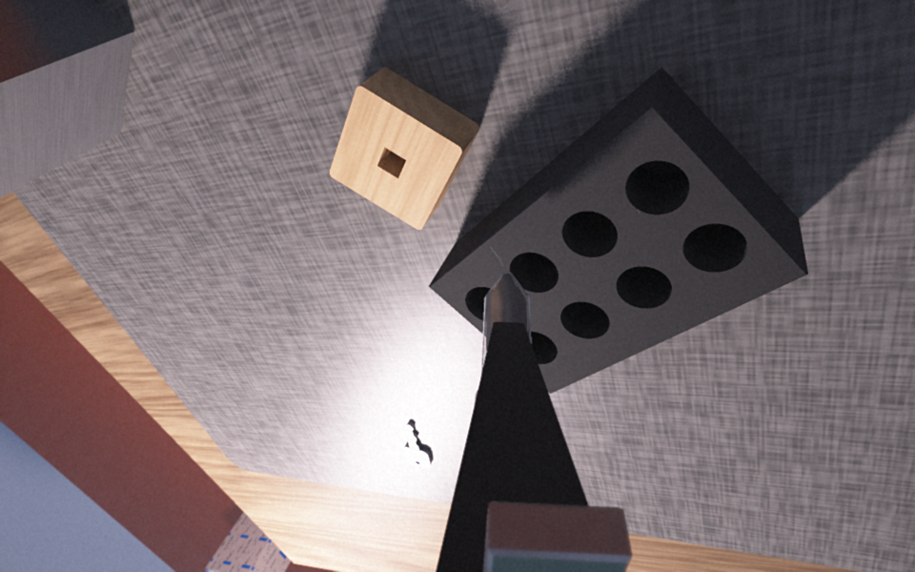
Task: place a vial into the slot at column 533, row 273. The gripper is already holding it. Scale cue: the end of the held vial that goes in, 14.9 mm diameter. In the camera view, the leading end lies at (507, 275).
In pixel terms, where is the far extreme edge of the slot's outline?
(525, 290)
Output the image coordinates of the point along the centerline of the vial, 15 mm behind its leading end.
(507, 305)
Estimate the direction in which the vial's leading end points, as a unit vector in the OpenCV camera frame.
[0.07, -0.66, 0.75]
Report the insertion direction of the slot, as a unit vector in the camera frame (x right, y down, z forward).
[0.34, -0.61, 0.72]
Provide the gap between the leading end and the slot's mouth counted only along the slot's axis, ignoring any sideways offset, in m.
0.0145
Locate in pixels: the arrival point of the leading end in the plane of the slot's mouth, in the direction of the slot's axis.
(518, 251)
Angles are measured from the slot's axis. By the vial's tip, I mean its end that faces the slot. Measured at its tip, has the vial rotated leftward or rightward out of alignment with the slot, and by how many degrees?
Leftward, 16°
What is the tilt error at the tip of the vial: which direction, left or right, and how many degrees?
Left, 16°
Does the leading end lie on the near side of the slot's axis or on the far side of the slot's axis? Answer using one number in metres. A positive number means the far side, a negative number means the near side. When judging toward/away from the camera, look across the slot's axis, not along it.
-0.0063
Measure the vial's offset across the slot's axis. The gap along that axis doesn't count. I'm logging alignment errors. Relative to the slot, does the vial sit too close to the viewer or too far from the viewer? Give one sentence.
It sits too close to the viewer.
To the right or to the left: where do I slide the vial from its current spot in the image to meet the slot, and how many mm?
To the right, 8.3 mm
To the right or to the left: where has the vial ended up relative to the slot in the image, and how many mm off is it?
To the left, 8.3 mm
